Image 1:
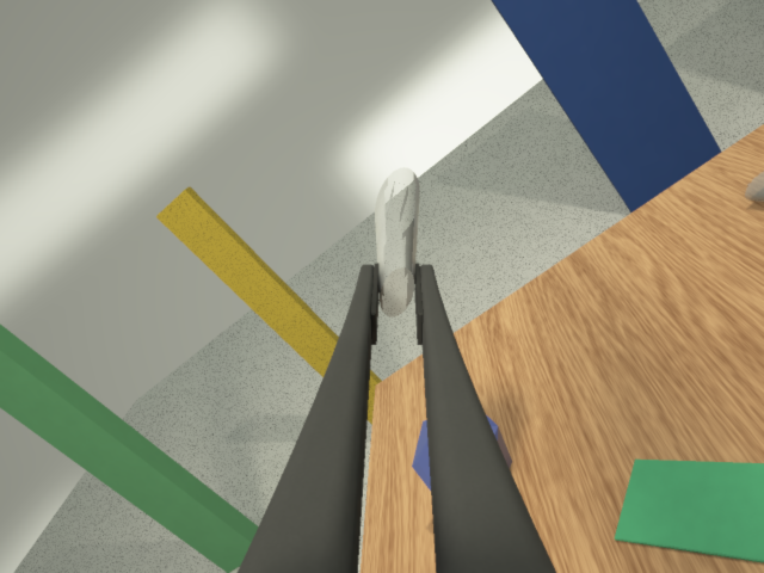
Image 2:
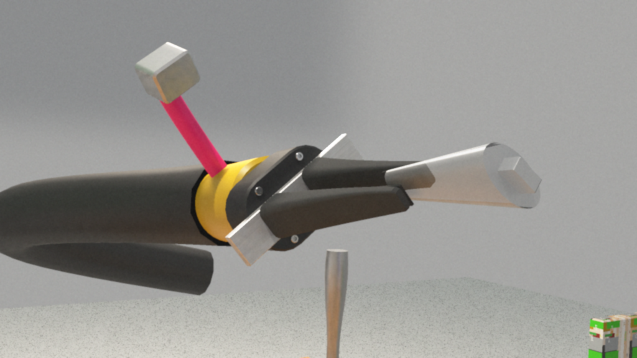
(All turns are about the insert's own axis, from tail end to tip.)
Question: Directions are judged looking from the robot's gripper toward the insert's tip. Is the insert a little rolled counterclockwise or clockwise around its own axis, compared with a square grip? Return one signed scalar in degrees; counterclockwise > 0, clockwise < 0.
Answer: -14.7
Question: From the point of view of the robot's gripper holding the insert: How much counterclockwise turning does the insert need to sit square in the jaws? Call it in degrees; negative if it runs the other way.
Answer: +14.7
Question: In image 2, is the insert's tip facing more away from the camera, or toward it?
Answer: toward
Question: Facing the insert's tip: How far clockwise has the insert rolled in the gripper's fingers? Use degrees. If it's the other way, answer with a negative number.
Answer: -14.7
